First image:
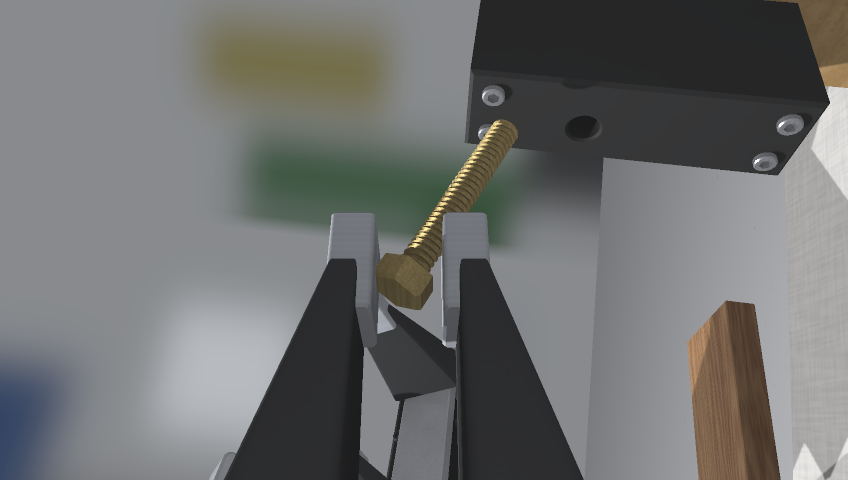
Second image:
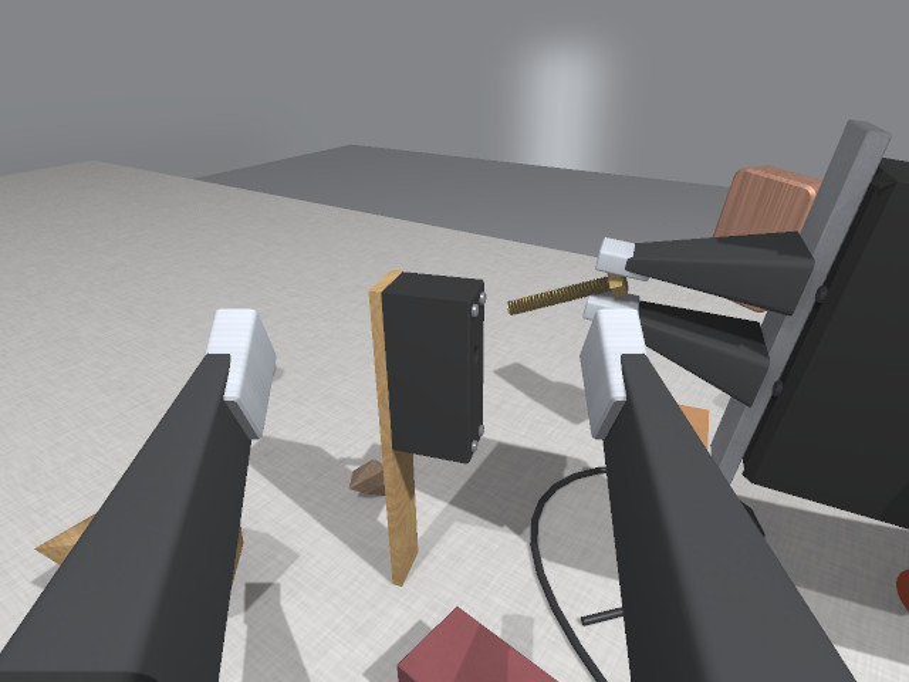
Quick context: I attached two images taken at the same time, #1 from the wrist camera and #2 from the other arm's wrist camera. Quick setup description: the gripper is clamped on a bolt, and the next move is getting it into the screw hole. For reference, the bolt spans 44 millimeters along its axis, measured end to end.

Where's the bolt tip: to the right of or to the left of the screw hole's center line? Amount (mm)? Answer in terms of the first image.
16 mm left
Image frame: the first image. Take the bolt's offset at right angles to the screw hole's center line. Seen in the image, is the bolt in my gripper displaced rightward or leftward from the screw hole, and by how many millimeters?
Leftward, 16 mm
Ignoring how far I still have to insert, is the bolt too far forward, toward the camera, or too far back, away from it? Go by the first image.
It's too far forward.
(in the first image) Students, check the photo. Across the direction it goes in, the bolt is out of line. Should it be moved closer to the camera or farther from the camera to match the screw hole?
Farther
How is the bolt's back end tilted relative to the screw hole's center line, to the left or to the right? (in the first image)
left
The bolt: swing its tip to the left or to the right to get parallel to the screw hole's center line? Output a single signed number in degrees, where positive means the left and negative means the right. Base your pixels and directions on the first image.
21.4
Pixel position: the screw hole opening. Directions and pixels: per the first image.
[583, 129]
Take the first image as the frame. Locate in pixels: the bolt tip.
[505, 130]
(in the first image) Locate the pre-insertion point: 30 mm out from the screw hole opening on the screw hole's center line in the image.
[584, 238]
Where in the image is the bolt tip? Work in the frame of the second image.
[509, 308]
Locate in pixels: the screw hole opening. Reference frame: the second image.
[475, 355]
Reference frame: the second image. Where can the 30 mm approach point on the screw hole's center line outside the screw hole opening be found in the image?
[553, 365]
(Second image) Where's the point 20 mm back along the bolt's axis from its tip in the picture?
[559, 295]
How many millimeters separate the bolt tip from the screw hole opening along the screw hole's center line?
11 mm
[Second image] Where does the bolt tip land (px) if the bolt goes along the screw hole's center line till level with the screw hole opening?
[481, 305]
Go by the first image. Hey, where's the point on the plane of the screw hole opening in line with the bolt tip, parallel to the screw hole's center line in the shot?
[509, 93]
